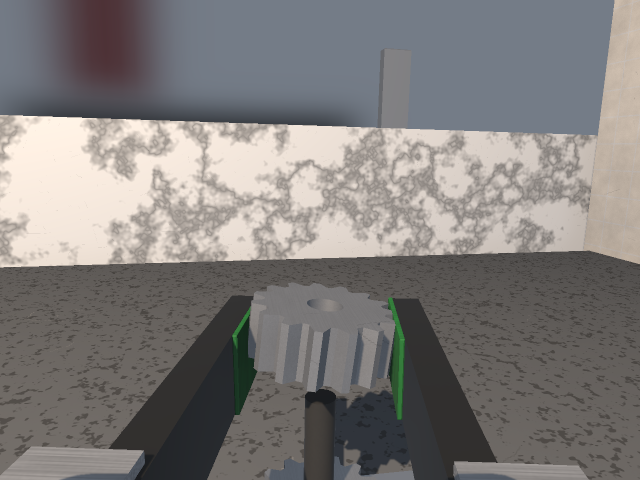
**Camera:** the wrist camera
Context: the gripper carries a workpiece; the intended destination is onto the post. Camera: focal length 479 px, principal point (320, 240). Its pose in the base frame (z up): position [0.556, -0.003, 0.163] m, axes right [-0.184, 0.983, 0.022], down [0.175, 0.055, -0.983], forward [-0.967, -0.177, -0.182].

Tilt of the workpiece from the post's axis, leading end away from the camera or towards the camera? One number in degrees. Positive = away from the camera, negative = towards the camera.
0.5
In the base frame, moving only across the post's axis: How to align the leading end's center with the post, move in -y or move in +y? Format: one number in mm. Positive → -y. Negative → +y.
-1
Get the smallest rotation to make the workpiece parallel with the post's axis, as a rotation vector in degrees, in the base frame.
[6, 0, 0]
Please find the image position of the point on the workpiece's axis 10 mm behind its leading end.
(322, 327)
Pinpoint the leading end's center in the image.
(318, 356)
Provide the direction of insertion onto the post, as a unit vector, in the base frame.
[0.00, 0.00, -1.00]
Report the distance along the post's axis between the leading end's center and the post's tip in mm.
14 mm
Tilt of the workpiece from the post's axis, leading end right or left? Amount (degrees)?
5.8° left
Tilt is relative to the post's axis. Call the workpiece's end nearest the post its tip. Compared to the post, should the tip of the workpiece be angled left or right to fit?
Right.
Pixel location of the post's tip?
(320, 396)
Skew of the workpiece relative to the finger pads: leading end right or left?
Left
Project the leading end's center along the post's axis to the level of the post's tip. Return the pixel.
(317, 396)
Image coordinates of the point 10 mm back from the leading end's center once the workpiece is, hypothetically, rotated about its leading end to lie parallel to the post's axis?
(319, 326)
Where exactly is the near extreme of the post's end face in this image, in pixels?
(320, 404)
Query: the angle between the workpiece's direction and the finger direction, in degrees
89.7
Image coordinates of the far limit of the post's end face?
(320, 388)
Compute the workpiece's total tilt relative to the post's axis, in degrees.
5.9
